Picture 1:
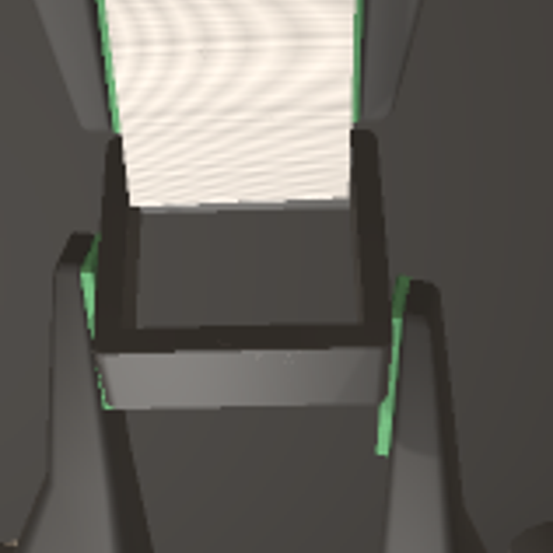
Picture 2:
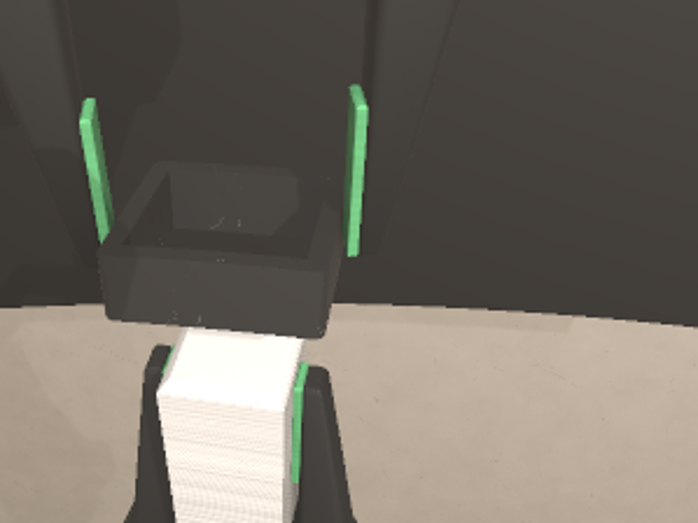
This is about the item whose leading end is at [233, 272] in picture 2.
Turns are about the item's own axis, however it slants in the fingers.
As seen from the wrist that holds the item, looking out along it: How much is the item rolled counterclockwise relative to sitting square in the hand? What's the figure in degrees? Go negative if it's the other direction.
-13
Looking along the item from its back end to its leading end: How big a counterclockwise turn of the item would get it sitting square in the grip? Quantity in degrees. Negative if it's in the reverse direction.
13
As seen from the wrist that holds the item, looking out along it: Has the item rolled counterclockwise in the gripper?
no
